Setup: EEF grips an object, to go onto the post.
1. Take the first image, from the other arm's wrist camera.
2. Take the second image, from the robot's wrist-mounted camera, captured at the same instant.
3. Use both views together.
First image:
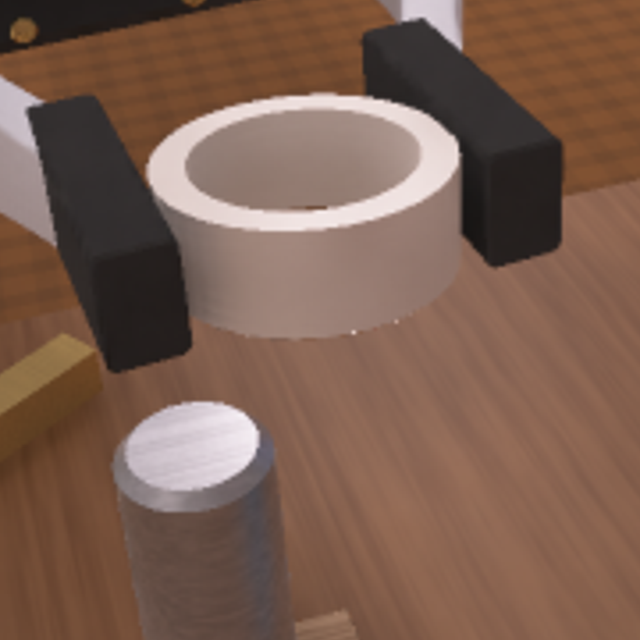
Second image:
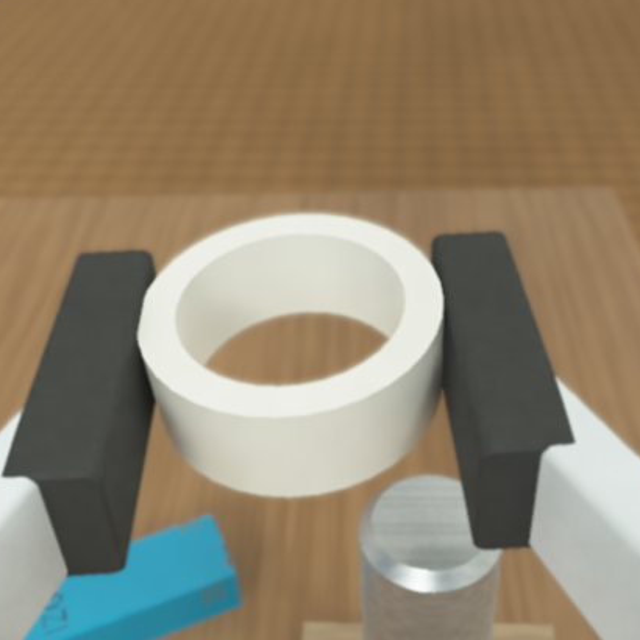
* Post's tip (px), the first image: x=191, y=444
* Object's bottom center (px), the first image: x=310, y=259
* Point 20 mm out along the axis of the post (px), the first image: x=173, y=323
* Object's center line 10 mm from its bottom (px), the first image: x=305, y=188
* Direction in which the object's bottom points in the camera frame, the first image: [0.06, 0.90, 0.44]
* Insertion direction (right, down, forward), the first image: [0.07, 0.86, 0.50]
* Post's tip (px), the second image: x=430, y=521
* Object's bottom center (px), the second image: x=301, y=382
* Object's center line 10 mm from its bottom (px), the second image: x=294, y=328
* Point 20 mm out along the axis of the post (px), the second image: x=434, y=426
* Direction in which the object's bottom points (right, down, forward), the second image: [0.06, 0.77, 0.64]
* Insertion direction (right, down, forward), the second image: [0.03, 0.81, 0.59]
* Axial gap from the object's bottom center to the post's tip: 26 mm
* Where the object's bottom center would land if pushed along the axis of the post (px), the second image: x=312, y=510
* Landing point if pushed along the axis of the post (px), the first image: x=324, y=422

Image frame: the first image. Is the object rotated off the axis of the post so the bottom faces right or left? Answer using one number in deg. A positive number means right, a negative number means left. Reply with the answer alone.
-1

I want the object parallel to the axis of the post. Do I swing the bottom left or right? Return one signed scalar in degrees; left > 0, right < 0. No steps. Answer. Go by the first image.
-1

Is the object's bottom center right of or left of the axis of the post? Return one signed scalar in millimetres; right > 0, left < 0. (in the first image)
18

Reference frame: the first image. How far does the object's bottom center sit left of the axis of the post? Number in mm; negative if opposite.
-18

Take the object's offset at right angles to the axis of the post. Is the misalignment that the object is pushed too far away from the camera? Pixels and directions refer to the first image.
Yes

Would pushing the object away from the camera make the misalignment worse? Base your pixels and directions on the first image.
Yes

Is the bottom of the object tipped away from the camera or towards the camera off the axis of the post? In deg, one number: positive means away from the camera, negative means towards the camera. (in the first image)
-4

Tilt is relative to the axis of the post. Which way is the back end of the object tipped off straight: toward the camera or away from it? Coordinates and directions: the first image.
The back end is tipped away from the camera.
